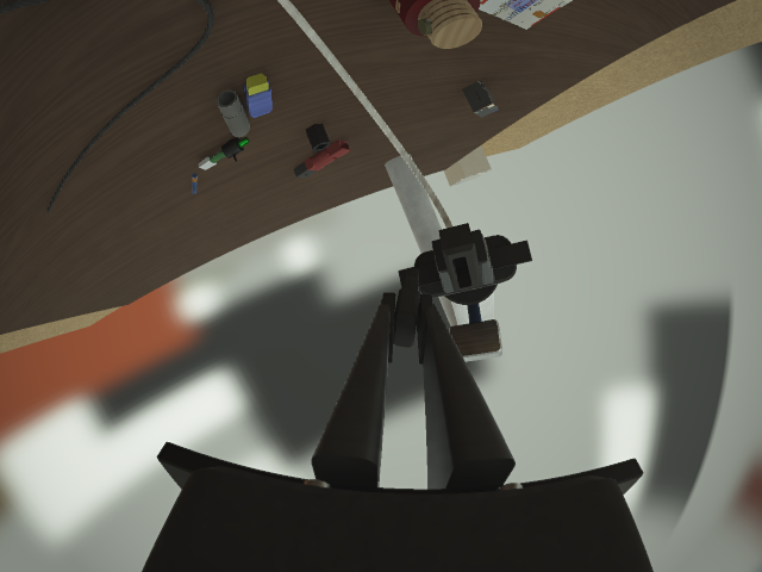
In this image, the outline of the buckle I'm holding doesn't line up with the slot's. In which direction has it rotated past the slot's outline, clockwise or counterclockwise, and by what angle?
Clockwise, 21.1°.
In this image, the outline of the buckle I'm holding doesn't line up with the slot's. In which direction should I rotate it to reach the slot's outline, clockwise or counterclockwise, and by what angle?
Counterclockwise, 21.1°.
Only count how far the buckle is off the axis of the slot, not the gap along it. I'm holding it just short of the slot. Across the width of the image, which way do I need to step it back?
To the right.
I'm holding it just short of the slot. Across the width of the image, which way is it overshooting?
To the left.
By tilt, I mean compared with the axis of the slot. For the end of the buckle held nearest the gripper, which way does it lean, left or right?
left
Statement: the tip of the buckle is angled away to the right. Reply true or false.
true
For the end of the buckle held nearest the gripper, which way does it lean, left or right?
left
